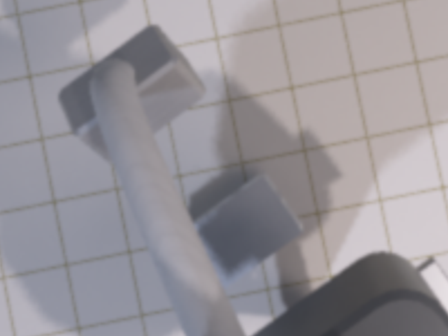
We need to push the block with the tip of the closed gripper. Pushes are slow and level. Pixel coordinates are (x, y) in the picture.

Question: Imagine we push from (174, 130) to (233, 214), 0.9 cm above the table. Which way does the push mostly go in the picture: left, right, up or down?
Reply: down

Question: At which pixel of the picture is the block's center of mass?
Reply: (242, 230)

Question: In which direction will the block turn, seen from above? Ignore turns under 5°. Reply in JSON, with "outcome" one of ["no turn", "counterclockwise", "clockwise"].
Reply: {"outcome": "no turn"}
